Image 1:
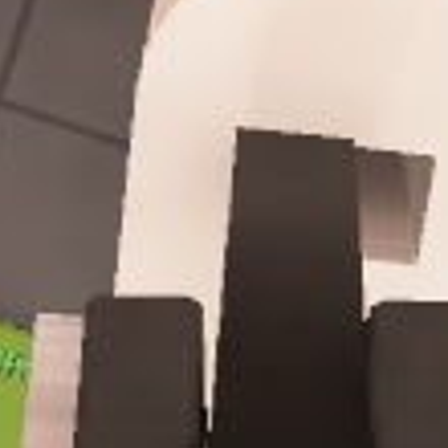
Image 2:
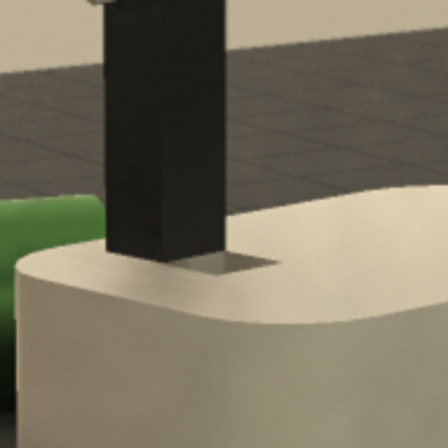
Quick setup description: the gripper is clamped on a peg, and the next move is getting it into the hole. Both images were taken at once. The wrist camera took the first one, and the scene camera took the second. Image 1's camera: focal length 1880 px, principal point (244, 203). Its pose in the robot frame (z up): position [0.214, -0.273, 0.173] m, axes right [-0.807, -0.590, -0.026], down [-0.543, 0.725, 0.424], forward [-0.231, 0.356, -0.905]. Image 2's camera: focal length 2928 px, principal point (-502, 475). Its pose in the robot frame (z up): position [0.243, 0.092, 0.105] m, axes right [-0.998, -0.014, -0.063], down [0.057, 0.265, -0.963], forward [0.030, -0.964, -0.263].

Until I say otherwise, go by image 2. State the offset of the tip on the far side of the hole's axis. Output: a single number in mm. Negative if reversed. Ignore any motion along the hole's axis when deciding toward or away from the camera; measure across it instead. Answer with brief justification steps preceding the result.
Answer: Image 2: tip at (165, 251), hole at (220, 262)
Image 1: tip at (289, 186), hole at (366, 204)
Let g be the gap along the axis, d the offset away from image 2's camera, and s the offset to the right in image 2
s ≈ -5.9 mm
In image 2 it looks 1.3 mm out along the axis: 0.98 g + 0.2 d = 1.3
In image 1 it looks -5.8 mm across the axis (right is positive): 0.81 d + 0.59 s = -5.8
Solving: g = 1.9 mm, d = -2.9 mm
So: -2.9
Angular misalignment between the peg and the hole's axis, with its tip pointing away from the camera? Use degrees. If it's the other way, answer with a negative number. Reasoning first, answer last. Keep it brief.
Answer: If it were straight, the peg would be seen about 79° from end-on
It's seen about 78° from end-on
Its tail end leans 79 - 78 = 1° nearer to the camera, so its tip points further from the camera
So: 1
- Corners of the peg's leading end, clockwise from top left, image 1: (237, 126), (354, 138), (340, 244), (226, 232)
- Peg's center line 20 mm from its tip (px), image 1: (287, 307)
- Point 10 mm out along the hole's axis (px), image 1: (370, 261)
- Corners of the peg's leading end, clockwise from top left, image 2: (105, 251), (168, 239), (225, 250), (162, 263)
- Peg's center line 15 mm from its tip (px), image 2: (164, 114)
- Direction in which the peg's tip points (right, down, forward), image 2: [0.07, 0.96, 0.26]
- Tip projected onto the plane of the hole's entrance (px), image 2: (165, 269)
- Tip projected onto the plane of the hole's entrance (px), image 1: (289, 175)
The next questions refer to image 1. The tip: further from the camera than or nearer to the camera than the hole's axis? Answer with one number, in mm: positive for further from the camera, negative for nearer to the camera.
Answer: -2.7
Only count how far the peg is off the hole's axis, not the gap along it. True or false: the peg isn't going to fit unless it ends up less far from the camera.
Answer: False
